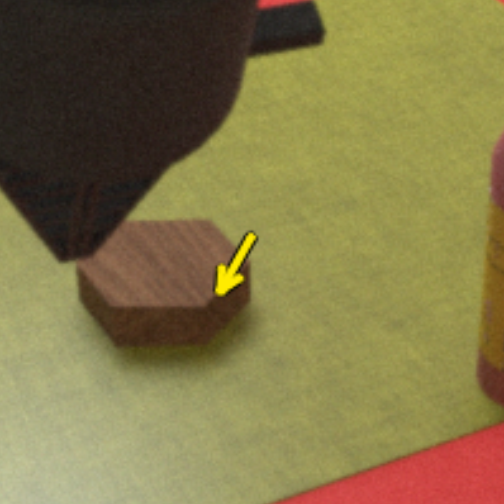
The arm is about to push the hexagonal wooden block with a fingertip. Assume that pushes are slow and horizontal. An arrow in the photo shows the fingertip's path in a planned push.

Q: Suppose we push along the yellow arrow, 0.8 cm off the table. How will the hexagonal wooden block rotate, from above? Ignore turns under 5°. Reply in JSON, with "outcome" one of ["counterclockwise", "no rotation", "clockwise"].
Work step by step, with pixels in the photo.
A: The push goes from (251, 236) to (220, 290).
In the photo, it goes mostly down.
The center of mass is at (163, 281).
The push's line passes right of the center of mass.
Pushing down, right of the center of mass, turns it clockwise.
Answer: {"outcome": "clockwise"}
